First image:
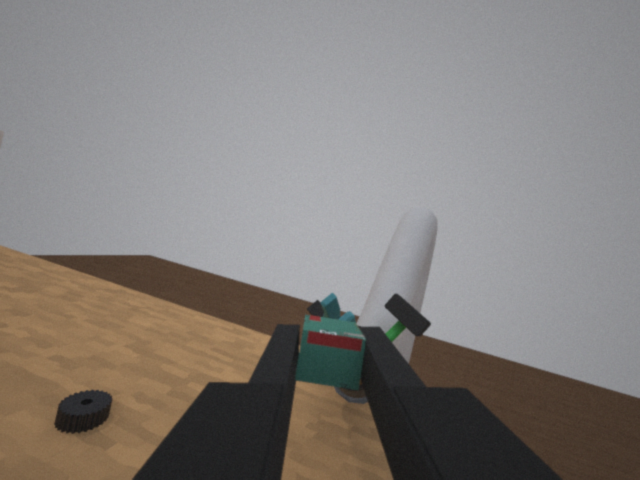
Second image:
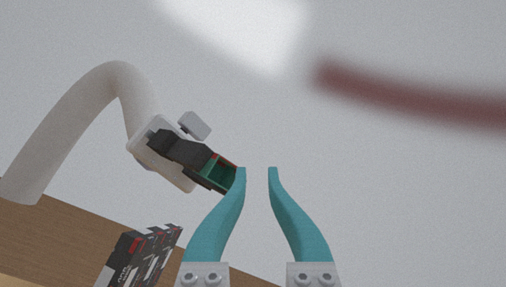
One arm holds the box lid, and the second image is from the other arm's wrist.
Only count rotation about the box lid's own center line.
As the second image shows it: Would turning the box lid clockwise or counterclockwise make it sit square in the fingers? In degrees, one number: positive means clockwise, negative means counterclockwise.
+7

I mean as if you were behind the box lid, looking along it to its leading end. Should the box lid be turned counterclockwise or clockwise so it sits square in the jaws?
Counterclockwise

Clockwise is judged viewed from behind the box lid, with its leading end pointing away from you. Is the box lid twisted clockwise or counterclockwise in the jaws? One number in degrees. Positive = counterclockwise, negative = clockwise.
-7

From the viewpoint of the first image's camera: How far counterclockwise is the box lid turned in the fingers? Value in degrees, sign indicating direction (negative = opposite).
-7
